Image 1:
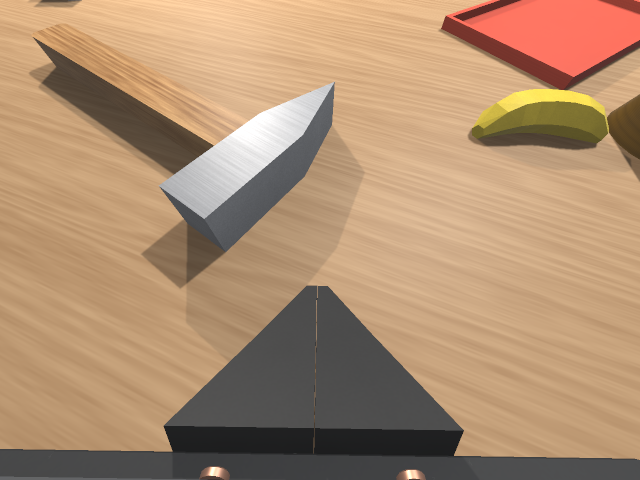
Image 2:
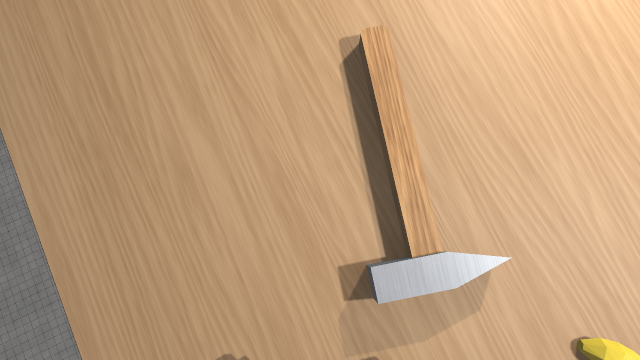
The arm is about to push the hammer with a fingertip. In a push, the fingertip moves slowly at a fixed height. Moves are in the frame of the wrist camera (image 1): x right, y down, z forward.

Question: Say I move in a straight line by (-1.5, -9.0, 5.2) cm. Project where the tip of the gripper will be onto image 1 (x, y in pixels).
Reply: (294, 137)

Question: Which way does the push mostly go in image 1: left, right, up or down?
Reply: up

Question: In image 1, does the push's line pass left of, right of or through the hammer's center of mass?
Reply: Right of it

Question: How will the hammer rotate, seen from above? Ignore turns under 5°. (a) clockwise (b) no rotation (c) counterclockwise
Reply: c
